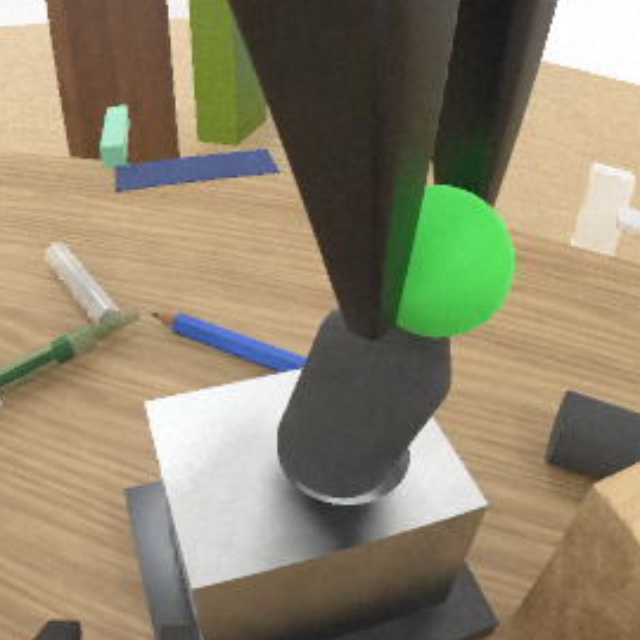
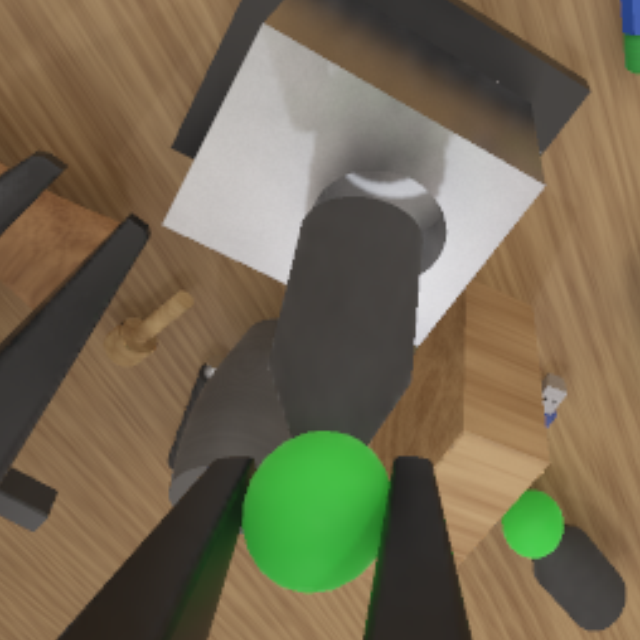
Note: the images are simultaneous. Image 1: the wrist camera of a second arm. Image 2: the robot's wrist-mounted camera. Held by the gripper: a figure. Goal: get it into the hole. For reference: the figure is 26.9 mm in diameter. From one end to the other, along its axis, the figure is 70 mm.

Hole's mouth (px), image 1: [344, 450]
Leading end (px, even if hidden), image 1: [334, 445]
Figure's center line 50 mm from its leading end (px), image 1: [419, 295]
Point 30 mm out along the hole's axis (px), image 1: [355, 351]
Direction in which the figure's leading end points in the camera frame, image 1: [-0.18, 0.56, 0.81]
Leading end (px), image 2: [362, 236]
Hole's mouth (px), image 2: [378, 230]
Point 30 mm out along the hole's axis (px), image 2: [359, 316]
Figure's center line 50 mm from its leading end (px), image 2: [327, 459]
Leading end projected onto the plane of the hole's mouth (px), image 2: [364, 226]
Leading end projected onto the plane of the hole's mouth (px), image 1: [333, 456]

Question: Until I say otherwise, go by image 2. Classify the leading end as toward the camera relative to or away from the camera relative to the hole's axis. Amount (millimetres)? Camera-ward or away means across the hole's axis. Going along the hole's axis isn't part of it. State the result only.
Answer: Toward, 0.1 mm

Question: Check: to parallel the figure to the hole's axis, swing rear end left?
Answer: Yes

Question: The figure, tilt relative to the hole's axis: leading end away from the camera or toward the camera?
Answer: Toward

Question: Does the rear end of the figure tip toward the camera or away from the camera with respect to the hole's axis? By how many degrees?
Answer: Away, 16.2°

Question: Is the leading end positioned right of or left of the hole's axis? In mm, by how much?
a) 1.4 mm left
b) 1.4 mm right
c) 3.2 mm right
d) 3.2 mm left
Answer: d

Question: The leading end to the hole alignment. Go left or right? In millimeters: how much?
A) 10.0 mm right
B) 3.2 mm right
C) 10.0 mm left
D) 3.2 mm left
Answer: B
